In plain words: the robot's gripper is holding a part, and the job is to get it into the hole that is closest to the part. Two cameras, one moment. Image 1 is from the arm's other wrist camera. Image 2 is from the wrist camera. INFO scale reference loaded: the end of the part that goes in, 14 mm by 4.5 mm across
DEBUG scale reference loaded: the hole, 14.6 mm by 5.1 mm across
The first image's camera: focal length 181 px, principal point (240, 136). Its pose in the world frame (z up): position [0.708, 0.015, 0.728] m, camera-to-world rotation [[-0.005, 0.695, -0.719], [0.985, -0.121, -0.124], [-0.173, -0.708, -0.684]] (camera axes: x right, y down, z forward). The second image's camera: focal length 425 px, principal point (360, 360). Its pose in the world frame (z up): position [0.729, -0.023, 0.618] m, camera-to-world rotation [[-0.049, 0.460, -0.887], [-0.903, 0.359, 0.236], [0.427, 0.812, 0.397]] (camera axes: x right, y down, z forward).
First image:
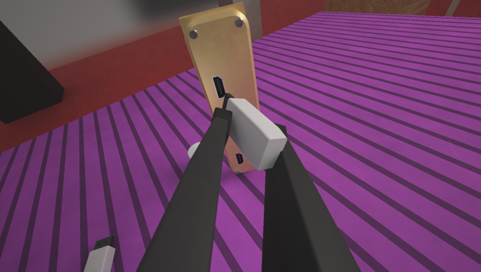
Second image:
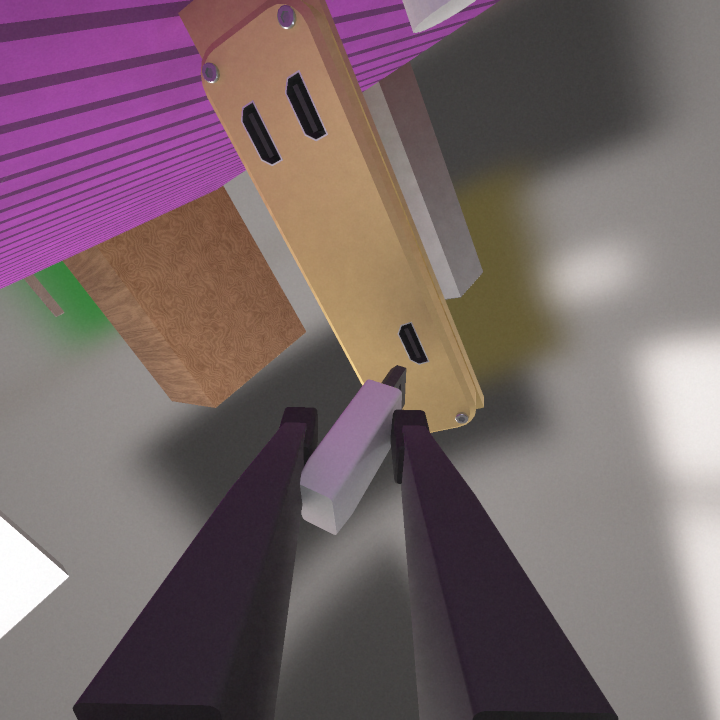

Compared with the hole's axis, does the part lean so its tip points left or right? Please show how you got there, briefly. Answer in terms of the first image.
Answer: Tip at (226, 105)
30 mm back along its center line: (254, 135)
If it were straight, that would be at (235, 143)
The difference has a component of 20.2 px right
At about 2.37 px/mm, that's 20.2 / 2.37 = 8.5 mm
Its rear end leans asin(8.5 / 30) = 16° that way, so its tip points left
Answer: left

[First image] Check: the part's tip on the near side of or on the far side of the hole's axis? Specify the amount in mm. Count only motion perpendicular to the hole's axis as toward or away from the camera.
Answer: 0.0 mm

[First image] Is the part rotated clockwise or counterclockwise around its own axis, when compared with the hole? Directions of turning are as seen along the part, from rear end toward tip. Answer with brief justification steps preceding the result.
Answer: Across its tip, its midline runs from (223, 116) to (228, 92)
Matched to the hole, that would run from (229, 115) to (223, 94)
So it's rolled about 27° clockwise
Answer: clockwise
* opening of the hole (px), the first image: (219, 87)
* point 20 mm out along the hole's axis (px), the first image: (223, 104)
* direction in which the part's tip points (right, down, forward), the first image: [-0.46, -0.55, 0.70]
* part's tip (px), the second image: (398, 383)
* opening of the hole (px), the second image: (412, 344)
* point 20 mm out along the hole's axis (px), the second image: (403, 379)
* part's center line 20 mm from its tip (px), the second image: (365, 434)
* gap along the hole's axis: 21.6 mm
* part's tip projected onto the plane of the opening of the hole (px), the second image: (408, 345)
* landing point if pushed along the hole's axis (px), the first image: (221, 87)
